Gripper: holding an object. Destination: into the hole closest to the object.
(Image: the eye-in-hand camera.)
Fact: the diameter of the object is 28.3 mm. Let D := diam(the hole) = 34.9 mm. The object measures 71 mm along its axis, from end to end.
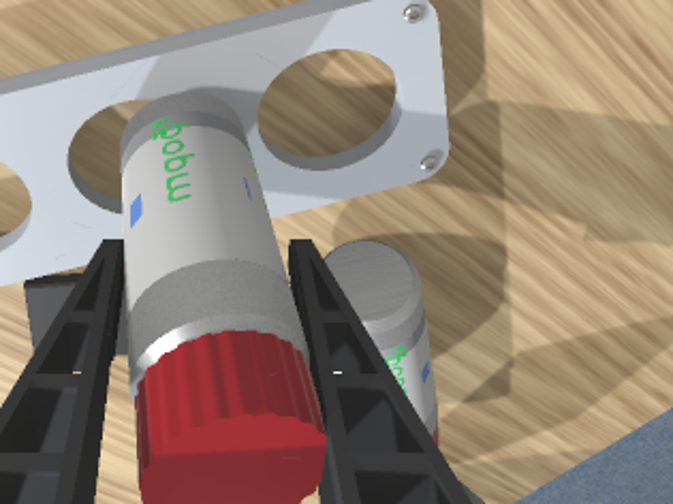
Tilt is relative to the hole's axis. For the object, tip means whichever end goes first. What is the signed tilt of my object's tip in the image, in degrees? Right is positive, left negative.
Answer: -2°
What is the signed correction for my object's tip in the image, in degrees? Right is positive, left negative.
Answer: 2°
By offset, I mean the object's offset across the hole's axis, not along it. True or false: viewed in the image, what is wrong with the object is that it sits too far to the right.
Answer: True
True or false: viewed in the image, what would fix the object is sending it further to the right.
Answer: False
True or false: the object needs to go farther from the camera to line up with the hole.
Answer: True
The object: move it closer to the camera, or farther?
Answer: Farther
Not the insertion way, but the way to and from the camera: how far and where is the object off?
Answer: 6.9 mm too close to the camera
